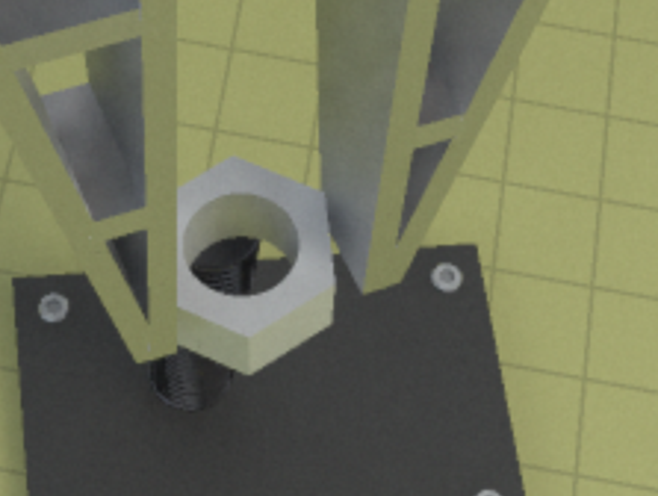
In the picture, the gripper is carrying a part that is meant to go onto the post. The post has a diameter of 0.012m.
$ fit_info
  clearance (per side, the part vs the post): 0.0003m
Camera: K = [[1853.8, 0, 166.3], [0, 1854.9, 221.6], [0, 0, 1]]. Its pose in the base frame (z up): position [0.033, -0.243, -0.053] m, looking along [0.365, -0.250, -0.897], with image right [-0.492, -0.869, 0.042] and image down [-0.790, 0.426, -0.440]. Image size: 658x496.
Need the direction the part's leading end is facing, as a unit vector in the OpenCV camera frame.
[0.04, 0.47, 0.88]
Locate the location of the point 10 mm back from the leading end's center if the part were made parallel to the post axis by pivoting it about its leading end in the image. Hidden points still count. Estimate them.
(248, 248)
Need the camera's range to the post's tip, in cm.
21.3 cm
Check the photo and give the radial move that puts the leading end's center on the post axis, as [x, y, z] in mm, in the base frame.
[8.9, -1.5, 0.0]
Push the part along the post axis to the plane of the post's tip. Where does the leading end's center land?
(240, 290)
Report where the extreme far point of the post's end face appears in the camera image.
(219, 178)
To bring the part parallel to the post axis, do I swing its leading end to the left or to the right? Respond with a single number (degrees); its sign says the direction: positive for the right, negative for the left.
-5
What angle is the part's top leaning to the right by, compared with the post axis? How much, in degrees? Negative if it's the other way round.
-5
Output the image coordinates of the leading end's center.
(241, 286)
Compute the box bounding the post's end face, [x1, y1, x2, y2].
[162, 178, 262, 267]
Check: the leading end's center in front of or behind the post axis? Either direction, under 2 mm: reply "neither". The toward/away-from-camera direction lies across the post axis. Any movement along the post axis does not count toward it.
In front
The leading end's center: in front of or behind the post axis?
In front
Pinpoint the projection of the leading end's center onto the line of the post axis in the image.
(212, 218)
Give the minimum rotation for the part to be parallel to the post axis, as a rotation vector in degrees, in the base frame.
[3, -4, 0]
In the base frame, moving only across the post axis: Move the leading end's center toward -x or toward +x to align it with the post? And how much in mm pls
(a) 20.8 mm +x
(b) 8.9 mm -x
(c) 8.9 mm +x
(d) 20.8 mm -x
c
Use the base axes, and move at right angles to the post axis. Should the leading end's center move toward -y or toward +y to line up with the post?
-y
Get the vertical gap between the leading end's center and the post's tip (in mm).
1.1
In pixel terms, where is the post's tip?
(212, 222)
